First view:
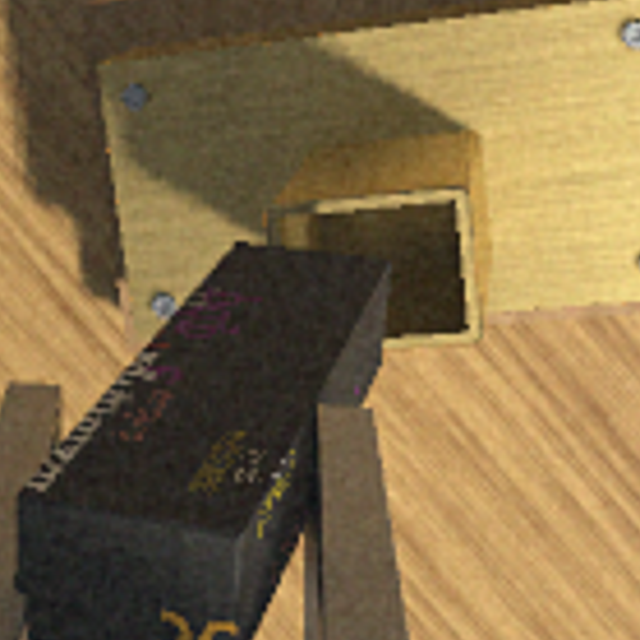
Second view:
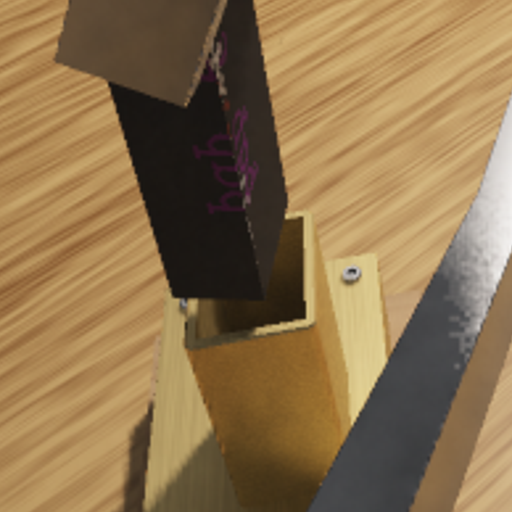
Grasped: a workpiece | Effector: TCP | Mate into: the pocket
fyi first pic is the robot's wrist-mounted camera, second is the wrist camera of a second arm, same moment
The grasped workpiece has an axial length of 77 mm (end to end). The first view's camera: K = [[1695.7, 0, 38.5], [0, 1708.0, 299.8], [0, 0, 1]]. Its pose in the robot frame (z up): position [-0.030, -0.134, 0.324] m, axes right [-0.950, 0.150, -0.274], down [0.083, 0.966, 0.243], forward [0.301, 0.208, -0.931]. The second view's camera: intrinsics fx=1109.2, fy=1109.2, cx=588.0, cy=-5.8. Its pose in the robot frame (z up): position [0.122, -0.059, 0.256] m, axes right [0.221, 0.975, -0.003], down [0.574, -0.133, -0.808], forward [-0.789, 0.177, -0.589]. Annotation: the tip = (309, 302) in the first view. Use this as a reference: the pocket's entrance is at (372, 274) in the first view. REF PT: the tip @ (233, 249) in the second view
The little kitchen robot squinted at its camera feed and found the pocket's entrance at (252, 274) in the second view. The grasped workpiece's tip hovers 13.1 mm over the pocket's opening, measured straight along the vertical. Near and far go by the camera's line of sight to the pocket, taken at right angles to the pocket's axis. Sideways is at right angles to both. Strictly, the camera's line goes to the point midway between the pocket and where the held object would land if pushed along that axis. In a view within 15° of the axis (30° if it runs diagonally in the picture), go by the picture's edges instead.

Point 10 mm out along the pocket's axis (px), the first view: (365, 293)
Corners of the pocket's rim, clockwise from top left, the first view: (277, 217), (456, 199), (469, 332), (293, 345)
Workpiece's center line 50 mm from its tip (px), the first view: (205, 462)
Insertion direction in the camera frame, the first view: [0.27, -0.24, 0.93]
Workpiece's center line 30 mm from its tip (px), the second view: (201, 109)
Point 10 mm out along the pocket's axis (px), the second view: (240, 232)
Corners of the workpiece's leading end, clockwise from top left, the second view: (204, 201), (288, 203), (264, 302), (173, 300)
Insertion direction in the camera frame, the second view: [0.00, 0.81, 0.59]
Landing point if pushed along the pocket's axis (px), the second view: (249, 305)
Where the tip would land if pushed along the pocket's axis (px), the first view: (322, 276)

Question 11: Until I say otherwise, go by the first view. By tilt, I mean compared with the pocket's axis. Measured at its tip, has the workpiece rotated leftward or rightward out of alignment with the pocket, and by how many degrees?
Rightward, 4°

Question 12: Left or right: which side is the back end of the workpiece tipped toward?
Left

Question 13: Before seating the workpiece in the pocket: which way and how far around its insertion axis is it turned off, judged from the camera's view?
clockwise 12°

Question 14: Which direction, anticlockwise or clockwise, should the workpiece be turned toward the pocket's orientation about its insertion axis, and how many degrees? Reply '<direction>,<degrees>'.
anticlockwise,12

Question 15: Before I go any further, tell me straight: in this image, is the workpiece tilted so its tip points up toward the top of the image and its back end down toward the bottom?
Yes

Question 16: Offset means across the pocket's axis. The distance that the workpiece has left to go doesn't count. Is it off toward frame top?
No

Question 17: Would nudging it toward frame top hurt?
No
